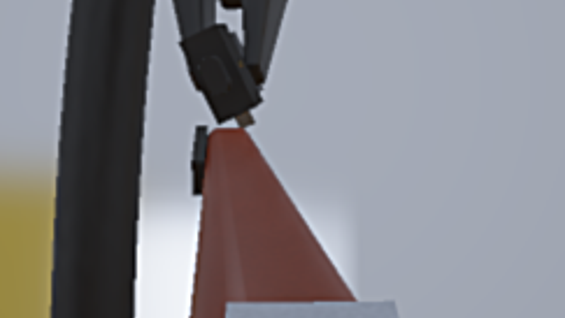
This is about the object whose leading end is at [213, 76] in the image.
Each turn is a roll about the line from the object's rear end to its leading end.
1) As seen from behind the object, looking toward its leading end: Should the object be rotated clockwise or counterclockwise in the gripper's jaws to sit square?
Counterclockwise
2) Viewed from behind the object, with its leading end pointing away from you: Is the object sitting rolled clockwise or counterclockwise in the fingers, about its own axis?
Clockwise
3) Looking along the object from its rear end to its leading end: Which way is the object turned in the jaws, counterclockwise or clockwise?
Clockwise
